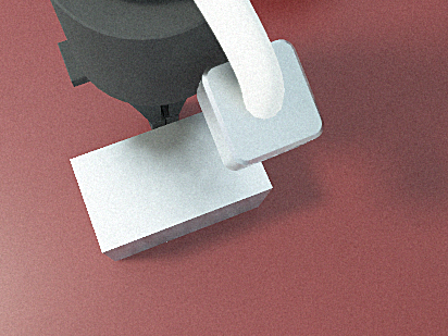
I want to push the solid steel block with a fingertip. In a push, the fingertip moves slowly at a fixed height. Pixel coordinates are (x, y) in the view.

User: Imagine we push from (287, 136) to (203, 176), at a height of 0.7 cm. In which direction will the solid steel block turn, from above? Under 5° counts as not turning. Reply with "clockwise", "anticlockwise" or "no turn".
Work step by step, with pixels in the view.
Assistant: In the view, it goes mostly left.
The center of mass is at (171, 185). Projected to the push's height, it's at (172, 191).
The push's line passes through the center of mass.
Pushing left, through the center of mass, slides it with almost no turn.
Answer: no turn
